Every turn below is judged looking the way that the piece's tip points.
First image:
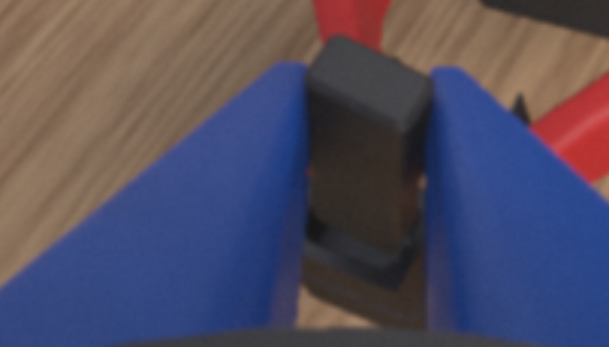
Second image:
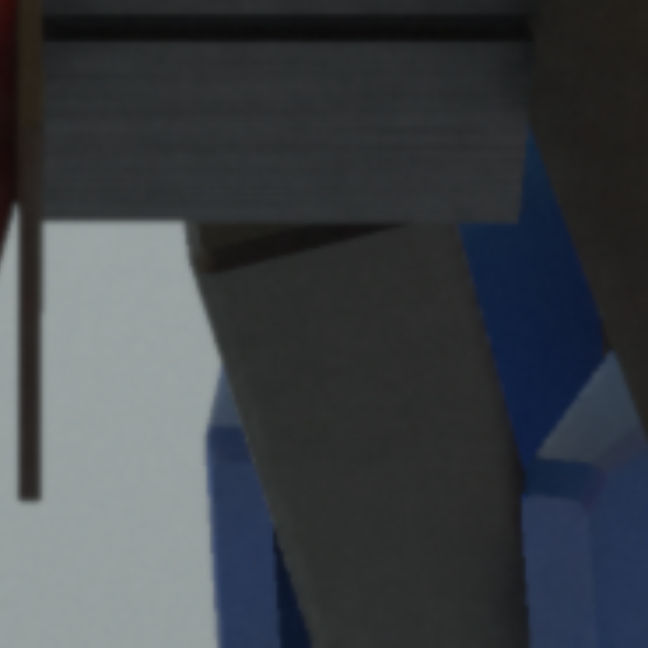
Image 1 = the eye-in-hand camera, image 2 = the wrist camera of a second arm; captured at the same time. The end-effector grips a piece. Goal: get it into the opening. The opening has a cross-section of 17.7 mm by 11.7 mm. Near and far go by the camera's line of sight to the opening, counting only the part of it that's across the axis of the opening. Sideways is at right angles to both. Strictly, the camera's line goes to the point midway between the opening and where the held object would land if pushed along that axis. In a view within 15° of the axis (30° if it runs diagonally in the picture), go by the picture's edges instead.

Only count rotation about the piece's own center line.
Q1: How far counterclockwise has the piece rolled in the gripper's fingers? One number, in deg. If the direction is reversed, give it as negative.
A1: -28

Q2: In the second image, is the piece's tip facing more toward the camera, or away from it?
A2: toward

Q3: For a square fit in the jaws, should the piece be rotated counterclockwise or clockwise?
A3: counterclockwise
